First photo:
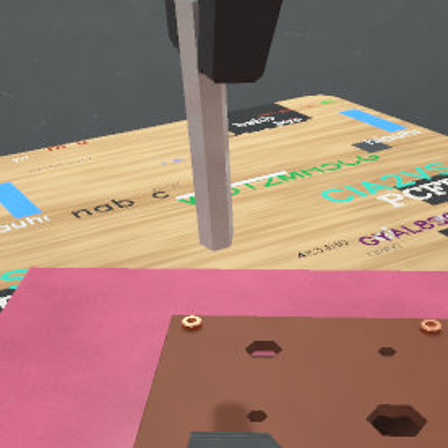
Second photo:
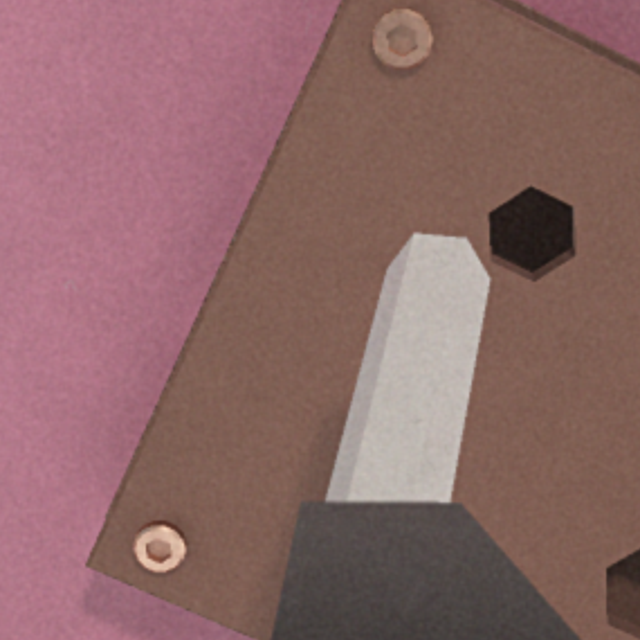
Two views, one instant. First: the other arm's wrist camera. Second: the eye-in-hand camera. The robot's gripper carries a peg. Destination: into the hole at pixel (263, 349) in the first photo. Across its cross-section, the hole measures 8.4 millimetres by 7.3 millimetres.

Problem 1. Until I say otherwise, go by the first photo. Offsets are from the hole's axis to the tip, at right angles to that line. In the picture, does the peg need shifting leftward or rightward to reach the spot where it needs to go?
It needs shifting rightward.

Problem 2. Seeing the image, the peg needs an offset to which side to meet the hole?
The right

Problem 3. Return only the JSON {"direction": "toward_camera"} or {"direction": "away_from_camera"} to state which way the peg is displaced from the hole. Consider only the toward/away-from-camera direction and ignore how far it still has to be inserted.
{"direction": "away_from_camera"}

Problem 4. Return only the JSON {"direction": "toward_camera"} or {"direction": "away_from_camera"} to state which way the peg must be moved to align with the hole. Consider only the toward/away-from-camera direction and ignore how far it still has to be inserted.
{"direction": "toward_camera"}

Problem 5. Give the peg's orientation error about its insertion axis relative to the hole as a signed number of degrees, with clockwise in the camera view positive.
-23°

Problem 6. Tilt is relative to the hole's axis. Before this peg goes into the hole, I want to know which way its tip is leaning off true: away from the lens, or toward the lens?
Away from the lens
